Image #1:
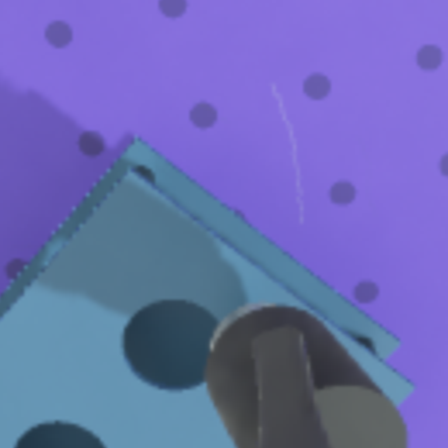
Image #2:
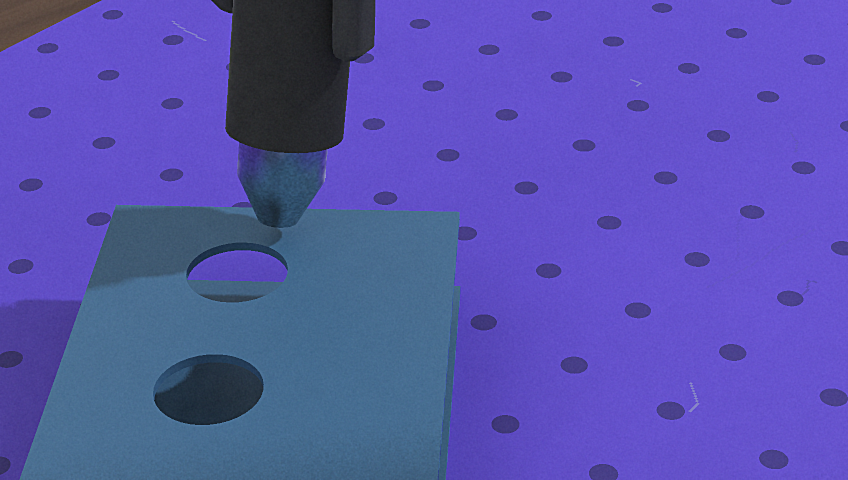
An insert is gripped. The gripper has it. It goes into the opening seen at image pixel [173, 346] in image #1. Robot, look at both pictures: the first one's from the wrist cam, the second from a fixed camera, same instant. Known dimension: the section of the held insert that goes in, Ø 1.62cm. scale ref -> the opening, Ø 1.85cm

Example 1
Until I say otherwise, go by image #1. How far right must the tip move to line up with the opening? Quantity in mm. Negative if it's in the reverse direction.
-12.4

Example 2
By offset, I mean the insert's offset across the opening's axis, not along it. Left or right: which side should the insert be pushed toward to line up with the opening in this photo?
left

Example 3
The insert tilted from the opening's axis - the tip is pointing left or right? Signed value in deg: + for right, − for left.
-12

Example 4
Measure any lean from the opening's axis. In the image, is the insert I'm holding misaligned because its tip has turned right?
No

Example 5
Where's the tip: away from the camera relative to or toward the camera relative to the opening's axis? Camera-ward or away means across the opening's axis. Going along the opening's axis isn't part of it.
toward

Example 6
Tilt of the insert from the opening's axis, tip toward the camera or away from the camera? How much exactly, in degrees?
5° away

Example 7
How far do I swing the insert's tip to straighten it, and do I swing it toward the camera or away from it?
5°, toward the camera
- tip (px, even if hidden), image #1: (245, 328)
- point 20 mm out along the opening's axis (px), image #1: (169, 404)
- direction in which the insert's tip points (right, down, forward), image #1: [-0.18, -0.14, 0.97]
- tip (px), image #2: (277, 219)
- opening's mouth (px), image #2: (237, 271)
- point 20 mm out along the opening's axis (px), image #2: (228, 179)
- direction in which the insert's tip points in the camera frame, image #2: [-0.10, 0.91, 0.40]
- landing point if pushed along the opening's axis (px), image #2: (278, 234)
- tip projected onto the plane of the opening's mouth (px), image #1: (244, 319)

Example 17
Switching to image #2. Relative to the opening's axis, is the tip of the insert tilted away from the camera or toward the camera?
toward

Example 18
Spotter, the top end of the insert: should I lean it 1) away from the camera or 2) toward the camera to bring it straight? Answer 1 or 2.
2

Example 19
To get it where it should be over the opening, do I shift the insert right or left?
left
